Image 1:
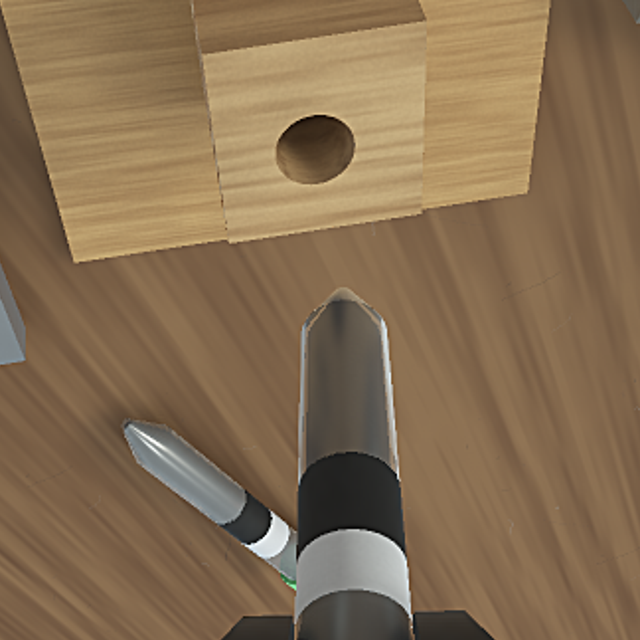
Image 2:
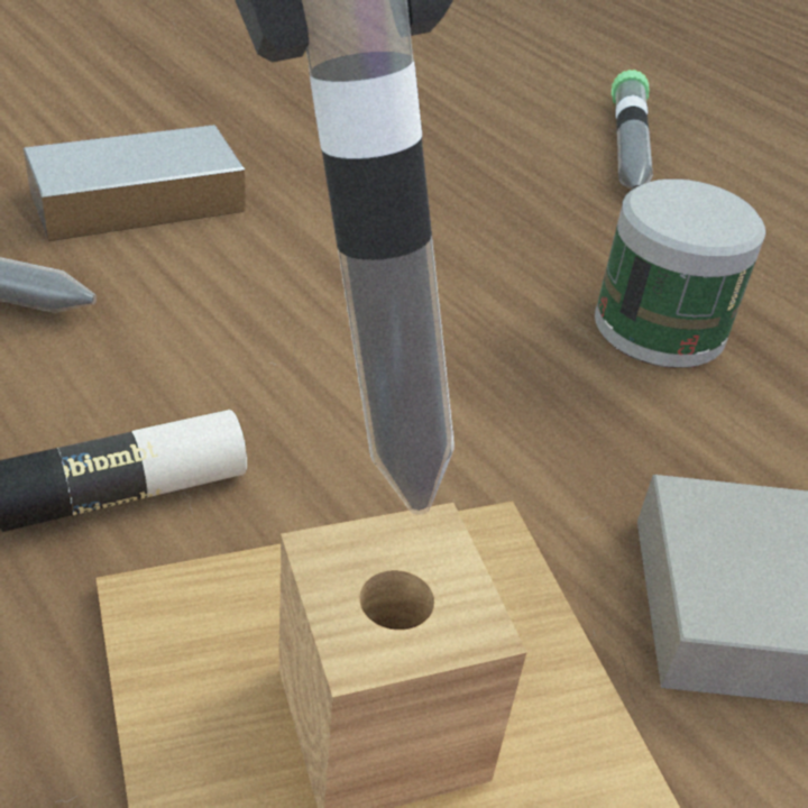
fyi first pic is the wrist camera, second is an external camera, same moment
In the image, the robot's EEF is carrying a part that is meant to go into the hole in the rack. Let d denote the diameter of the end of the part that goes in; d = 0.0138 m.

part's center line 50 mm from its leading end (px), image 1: (349, 493)
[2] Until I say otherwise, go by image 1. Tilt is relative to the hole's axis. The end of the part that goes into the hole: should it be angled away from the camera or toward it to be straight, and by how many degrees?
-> Toward the camera, 12.6°
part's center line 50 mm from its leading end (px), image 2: (384, 237)
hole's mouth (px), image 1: (315, 150)
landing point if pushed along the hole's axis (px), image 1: (313, 179)
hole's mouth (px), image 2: (397, 599)
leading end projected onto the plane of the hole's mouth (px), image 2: (403, 624)
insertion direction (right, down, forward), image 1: [-0.13, -0.78, 0.61]
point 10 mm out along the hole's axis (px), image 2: (401, 565)
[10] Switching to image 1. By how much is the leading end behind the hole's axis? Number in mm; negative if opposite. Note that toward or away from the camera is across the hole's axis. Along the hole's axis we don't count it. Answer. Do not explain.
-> +6
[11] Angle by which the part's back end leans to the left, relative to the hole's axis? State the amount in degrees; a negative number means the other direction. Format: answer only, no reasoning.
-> +6.4
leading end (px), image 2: (420, 508)
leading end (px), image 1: (342, 296)
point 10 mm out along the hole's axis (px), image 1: (324, 185)
